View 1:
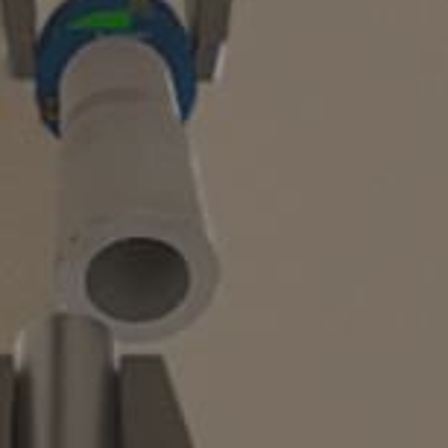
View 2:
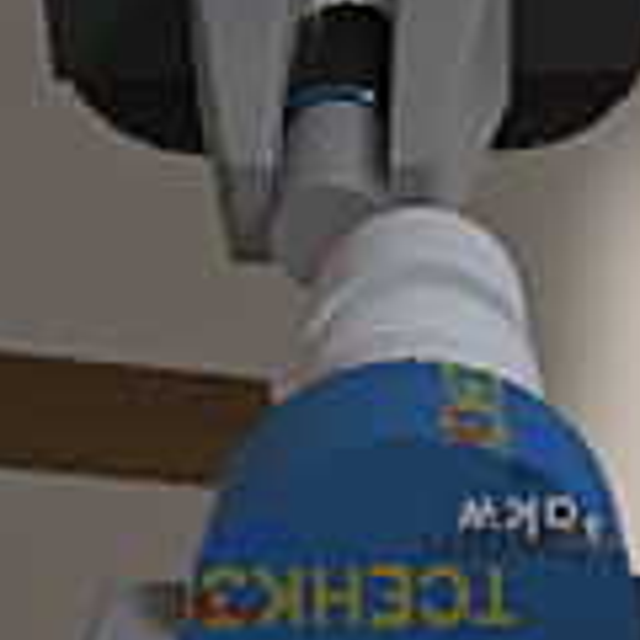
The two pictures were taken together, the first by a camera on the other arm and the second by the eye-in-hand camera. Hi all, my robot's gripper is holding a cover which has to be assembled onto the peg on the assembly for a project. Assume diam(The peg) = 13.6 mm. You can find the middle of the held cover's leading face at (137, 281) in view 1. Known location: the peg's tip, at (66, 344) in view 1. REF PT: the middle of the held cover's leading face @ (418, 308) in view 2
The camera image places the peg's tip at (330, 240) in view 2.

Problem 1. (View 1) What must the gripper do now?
Tilt the cover's rear end 12 deg to the near side, pivoting on its leading end. Move the cover 10.0 mm left and 4.5 mm to the far side. Then slide it straight on.
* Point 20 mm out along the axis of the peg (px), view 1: (66, 240)
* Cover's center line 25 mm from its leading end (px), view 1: (127, 188)
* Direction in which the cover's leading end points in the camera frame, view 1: [-0.01, 0.54, -0.84]
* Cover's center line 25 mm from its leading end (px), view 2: (416, 386)
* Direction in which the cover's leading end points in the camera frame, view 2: [0.02, -0.31, 0.95]
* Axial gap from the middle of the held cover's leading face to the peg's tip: 7.2 mm
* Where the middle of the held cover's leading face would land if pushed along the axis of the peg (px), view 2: (418, 277)
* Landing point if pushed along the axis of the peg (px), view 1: (140, 321)
